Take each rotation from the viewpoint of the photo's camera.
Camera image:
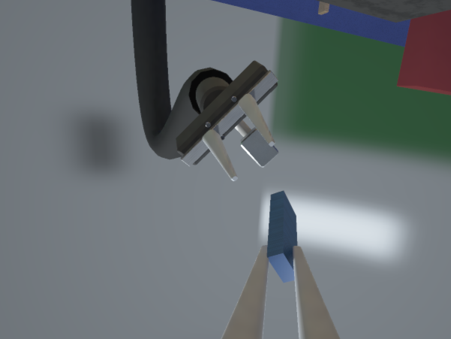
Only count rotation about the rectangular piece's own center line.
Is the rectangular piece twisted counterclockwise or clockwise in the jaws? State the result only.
counterclockwise

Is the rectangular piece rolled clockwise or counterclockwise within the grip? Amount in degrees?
counterclockwise, 24°
